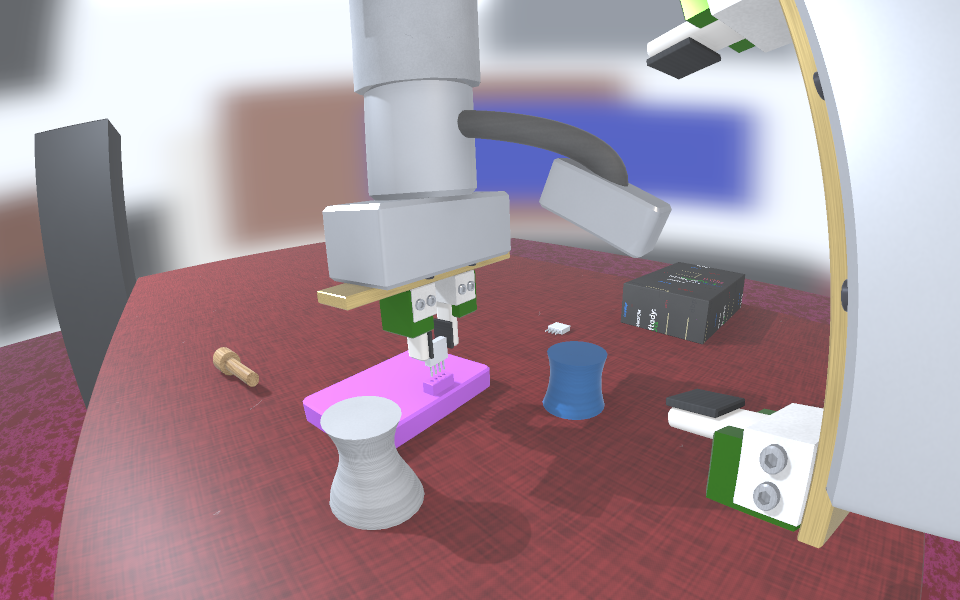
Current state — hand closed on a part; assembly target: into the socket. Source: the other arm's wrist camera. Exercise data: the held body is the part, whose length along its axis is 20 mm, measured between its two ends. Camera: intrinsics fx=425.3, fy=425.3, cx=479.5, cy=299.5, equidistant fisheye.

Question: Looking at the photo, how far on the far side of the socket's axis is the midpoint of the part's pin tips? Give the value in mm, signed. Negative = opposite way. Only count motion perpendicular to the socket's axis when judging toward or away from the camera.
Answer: -0.1
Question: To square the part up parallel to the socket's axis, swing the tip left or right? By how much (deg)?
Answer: Left, 2°
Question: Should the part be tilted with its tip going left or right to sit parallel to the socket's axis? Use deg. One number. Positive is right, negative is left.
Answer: -2
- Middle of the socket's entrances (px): (438, 377)
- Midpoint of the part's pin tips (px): (438, 372)
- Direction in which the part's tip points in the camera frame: [0.06, 0.95, 0.30]
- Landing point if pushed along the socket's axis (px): (438, 377)
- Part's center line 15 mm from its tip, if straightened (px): (436, 349)
